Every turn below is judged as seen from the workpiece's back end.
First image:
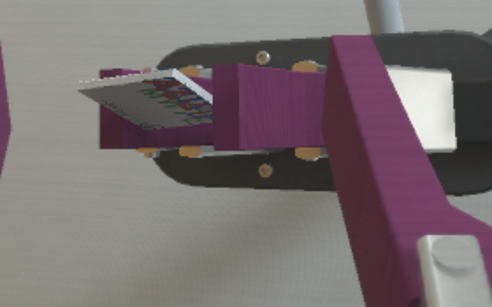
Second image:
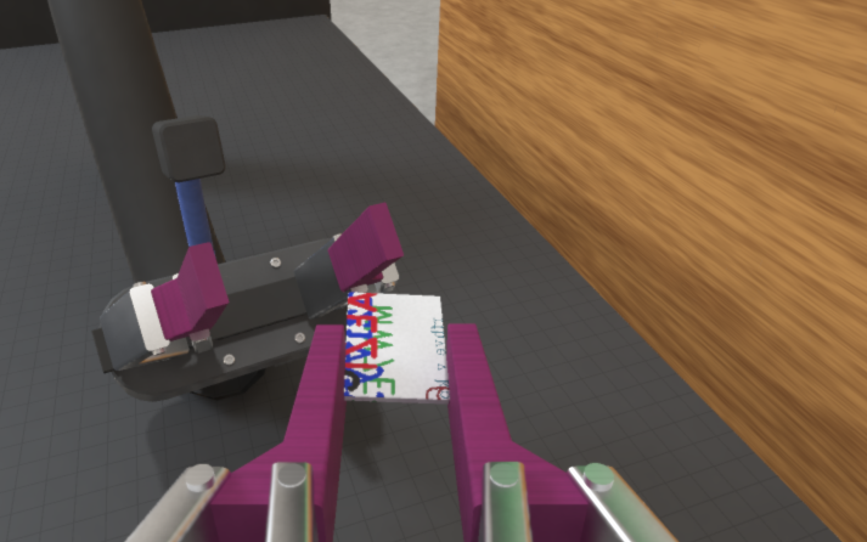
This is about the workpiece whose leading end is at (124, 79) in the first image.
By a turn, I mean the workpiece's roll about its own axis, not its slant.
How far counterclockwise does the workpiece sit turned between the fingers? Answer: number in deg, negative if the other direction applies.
-6
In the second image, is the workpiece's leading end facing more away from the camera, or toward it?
away
